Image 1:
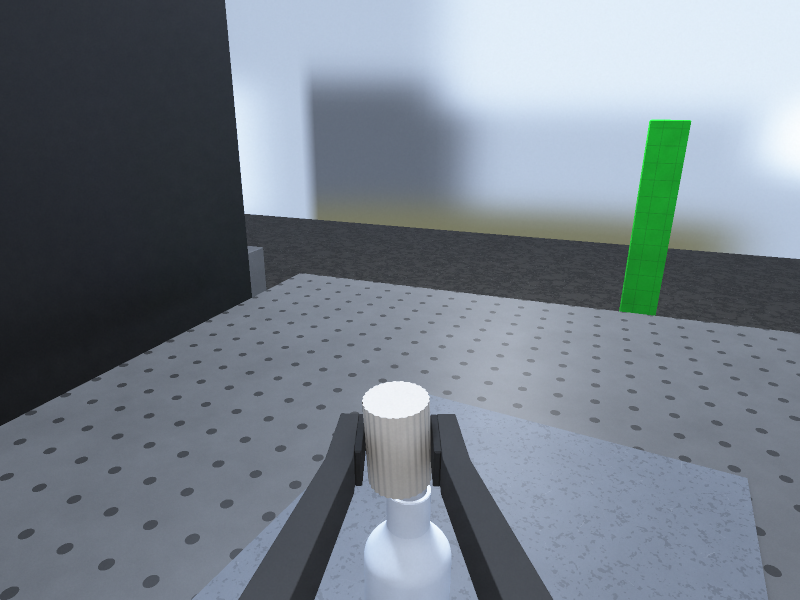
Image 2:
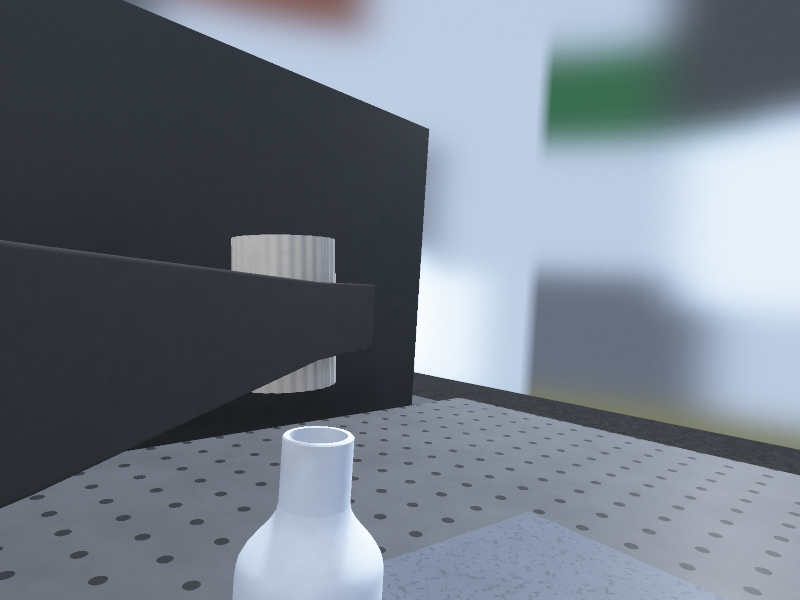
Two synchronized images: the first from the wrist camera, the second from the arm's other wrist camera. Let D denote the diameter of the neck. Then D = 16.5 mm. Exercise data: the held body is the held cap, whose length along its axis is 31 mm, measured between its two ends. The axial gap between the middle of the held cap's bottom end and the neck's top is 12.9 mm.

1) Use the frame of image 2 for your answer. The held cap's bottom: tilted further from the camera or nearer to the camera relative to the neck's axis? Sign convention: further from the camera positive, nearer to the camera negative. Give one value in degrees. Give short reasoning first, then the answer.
If it were straight, the held cap would be seen about 80° from end-on
It's seen about 79° from end-on
Its upper end leans 80 - 79 = 1° nearer to the camera, so its bottom points further from the camera
So: 1

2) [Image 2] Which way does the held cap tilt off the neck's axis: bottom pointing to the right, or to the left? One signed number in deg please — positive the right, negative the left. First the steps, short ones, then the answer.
Bottom at (285, 382)
30 mm back along its center line: (284, 244)
If it were straight, that would be at (294, 245)
The difference has a component of 9.8 px to the left
At about 4.73 px/mm, that's 9.8 / 4.73 = 2.1 mm
Its upper end leans asin(2.1 / 30) = 4° that way, so its bottom points to the right
So: 4

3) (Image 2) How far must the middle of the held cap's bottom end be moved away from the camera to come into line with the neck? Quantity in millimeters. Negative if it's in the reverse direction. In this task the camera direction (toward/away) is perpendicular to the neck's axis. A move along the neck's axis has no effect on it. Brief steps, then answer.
Image 2: bottom at (285, 382), neck at (318, 435)
Image 1: bottom at (400, 476), neck at (408, 488)
Let g be the gap along the axis, d the offset away from image 2's camera, and s the offset to the right in image 2
s ≈ -8.0 mm
In image 2 it looks 10.8 mm out along the axis: 0.96 g + 0.27 d + 0.01 s = 10.8
In image 1 it looks -3.1 mm across the axis (right is positive): -0.58 d + 0.82 s = -3.1
Solving: g = 13.0 mm, d = -6.0 mm
So: 6.0
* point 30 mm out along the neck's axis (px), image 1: (409, 417)
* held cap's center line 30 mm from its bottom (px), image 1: (395, 401)
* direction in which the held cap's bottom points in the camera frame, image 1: [0.04, 0.93, 0.38]
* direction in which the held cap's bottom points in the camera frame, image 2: [0.00, 1.00, 0.03]
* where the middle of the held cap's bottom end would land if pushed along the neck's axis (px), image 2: (281, 442)
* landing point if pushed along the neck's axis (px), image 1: (399, 506)

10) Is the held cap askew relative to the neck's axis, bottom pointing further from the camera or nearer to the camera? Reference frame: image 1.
further

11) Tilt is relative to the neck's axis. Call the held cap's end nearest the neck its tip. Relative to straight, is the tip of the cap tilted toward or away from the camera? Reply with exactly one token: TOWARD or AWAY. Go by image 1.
AWAY
